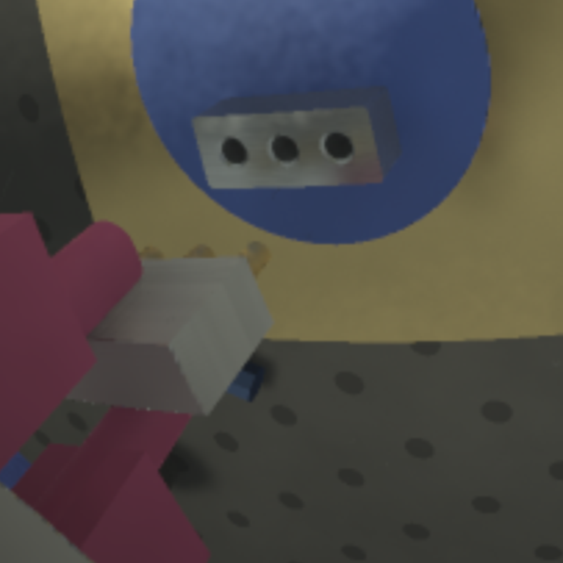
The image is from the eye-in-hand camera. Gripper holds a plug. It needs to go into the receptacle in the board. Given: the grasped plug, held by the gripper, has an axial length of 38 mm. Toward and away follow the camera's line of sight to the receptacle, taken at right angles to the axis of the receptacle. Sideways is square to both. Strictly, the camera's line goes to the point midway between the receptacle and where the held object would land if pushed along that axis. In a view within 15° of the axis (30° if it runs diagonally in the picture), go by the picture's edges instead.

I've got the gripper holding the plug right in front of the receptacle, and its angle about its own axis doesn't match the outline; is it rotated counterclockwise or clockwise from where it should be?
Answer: It's rotated 4° counterclockwise from where it should be.
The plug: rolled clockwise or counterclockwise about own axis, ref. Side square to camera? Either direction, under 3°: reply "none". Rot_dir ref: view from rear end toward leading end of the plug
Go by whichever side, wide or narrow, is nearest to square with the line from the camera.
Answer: Clockwise
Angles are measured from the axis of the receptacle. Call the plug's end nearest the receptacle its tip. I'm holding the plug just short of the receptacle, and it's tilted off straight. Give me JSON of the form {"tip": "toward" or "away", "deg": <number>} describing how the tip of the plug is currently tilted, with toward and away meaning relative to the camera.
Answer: {"tip": "toward", "deg": 2}
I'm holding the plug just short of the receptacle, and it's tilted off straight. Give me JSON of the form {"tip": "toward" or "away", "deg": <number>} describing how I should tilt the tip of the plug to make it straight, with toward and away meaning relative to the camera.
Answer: {"tip": "away", "deg": 2}
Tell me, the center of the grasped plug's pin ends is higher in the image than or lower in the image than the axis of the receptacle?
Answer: Lower
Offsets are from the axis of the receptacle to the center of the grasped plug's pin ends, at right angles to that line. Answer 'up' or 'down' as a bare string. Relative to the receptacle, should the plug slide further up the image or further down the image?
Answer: up
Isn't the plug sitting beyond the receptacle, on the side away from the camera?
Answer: Yes
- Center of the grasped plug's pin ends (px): [204, 255]
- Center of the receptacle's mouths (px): [283, 150]
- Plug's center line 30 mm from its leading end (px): [118, 343]
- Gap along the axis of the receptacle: 24.0 mm
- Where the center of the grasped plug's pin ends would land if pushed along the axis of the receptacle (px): [257, 203]
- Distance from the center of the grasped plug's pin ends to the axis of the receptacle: 14.9 mm
